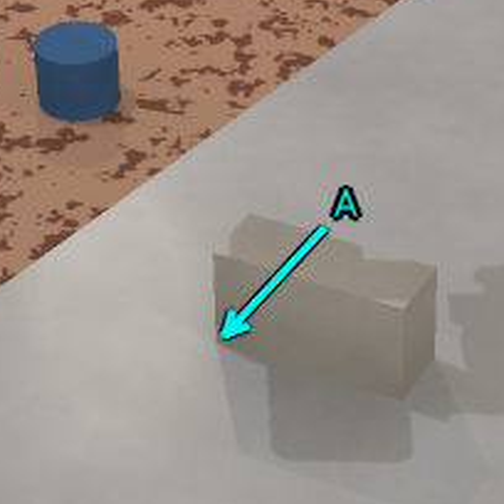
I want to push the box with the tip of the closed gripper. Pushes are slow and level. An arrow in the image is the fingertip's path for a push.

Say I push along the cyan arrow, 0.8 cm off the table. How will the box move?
It slides, and turns counterclockwise by about 60° (seen from above).
